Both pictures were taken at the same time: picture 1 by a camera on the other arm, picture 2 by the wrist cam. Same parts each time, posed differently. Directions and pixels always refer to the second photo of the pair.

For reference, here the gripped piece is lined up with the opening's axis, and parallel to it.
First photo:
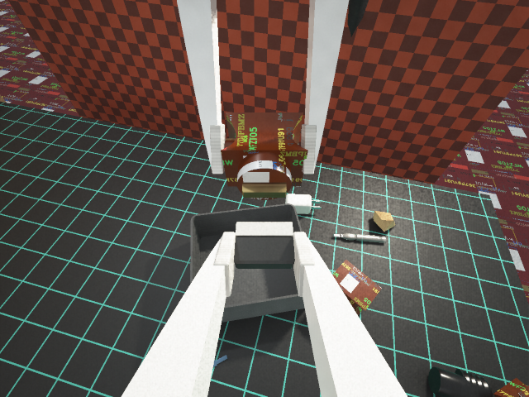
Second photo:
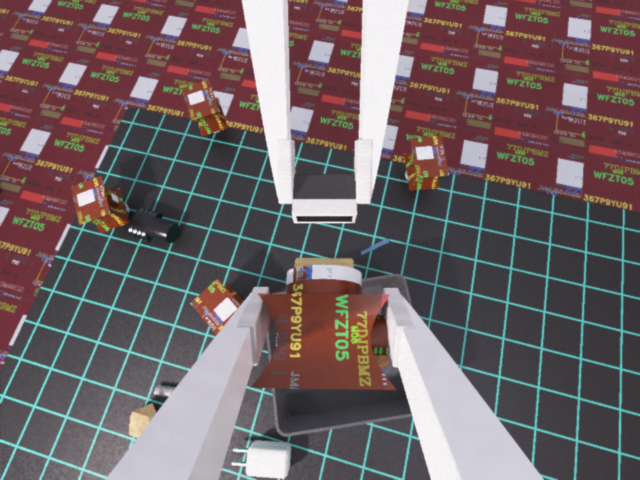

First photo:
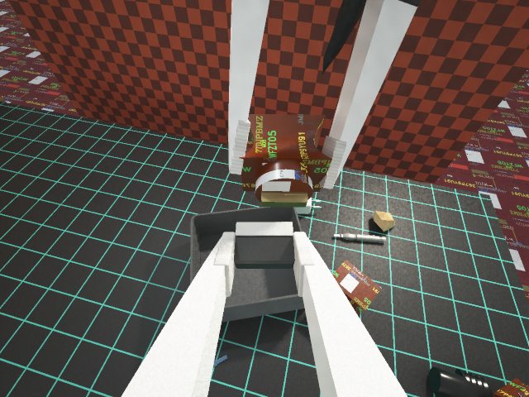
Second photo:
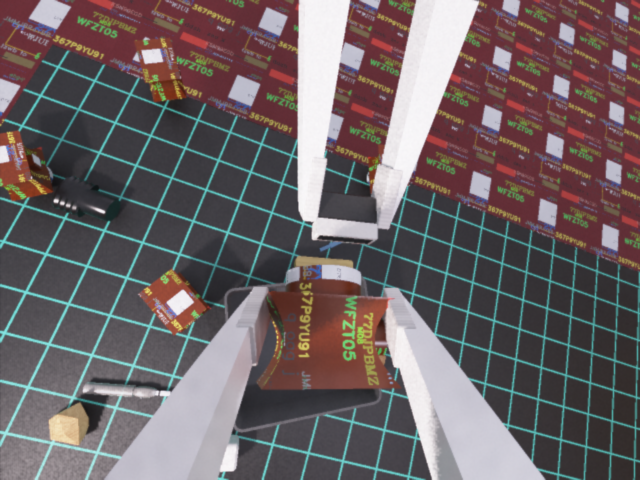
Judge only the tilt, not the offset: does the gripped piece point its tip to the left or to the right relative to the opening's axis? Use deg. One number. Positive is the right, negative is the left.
-0.6
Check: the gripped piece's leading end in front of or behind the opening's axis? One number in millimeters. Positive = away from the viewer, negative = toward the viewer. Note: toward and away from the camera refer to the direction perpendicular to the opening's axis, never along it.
-7
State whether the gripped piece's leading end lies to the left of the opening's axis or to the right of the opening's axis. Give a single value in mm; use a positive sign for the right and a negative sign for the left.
-10
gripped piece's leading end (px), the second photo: (323, 260)
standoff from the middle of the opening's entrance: 13 mm

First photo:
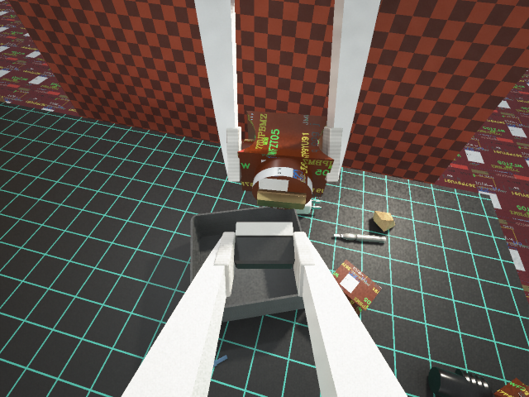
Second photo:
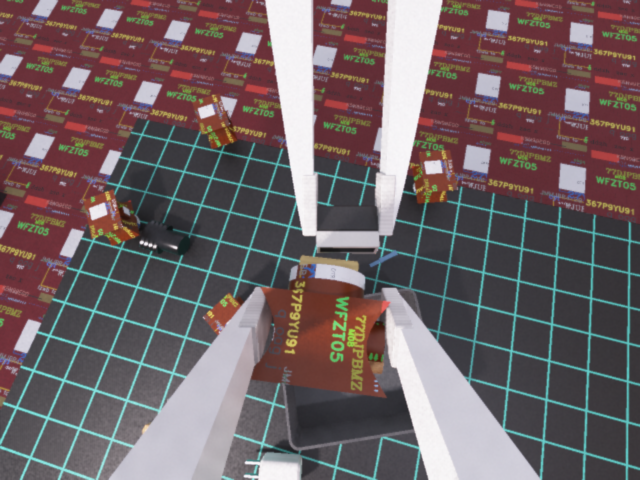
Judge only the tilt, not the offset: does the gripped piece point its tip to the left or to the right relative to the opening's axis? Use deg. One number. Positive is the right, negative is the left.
6.3
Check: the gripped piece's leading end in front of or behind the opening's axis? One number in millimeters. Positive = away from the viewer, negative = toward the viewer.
-10
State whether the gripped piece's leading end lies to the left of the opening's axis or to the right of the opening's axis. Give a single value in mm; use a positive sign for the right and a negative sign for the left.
-9
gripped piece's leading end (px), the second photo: (329, 260)
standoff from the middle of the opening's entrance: 9 mm

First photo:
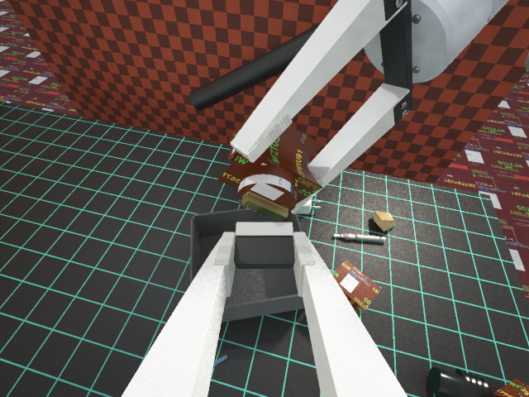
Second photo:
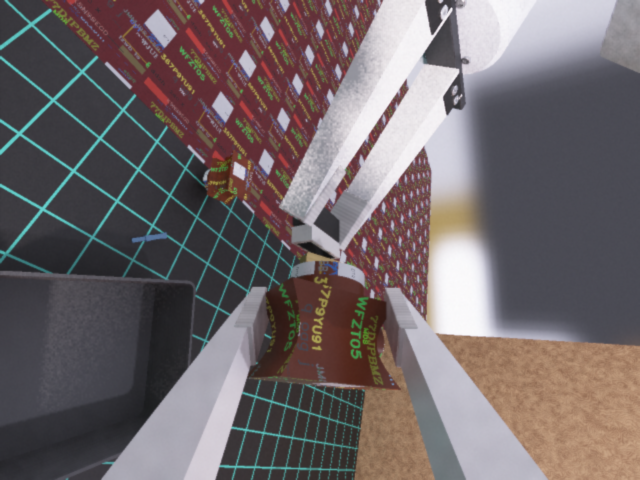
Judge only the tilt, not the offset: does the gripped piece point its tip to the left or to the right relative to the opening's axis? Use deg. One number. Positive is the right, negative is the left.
3.5
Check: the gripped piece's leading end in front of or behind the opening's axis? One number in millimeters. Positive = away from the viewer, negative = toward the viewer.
-3
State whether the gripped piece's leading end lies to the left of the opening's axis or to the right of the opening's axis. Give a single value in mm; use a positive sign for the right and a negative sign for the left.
6
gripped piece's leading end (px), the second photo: (328, 261)
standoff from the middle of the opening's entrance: 6 mm
